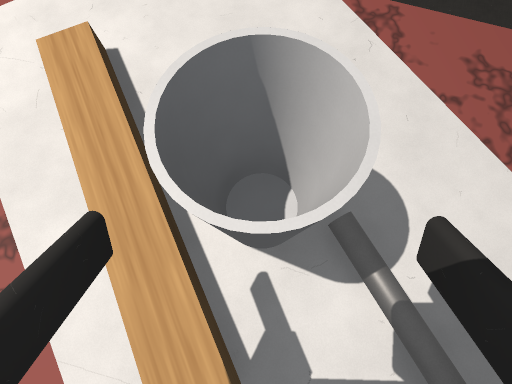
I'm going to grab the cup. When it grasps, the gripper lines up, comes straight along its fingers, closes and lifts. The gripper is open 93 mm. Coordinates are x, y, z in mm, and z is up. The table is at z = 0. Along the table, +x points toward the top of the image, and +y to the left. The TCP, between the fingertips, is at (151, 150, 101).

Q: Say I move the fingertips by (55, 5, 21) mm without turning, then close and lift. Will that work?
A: No
